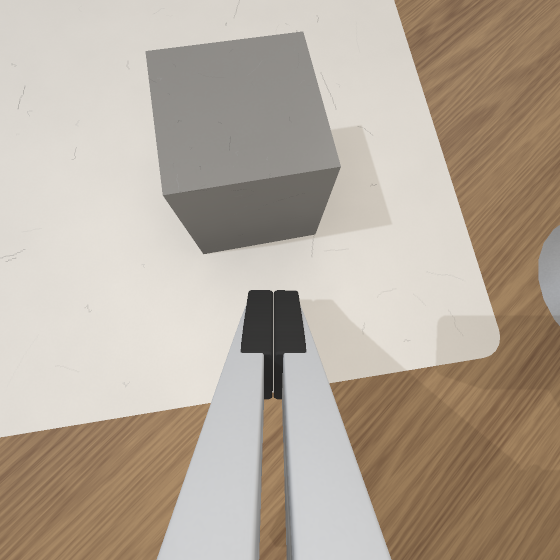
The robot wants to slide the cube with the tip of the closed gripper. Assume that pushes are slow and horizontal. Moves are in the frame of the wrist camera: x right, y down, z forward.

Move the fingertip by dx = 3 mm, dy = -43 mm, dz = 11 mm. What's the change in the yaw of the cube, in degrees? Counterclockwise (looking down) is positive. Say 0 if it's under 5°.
8

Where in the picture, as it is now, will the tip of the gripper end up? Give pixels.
[279, 202]

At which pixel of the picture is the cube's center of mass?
[245, 159]

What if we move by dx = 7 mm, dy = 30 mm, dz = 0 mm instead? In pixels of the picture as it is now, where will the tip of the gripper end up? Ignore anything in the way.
[292, 390]

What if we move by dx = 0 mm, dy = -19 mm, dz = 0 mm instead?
[273, 258]
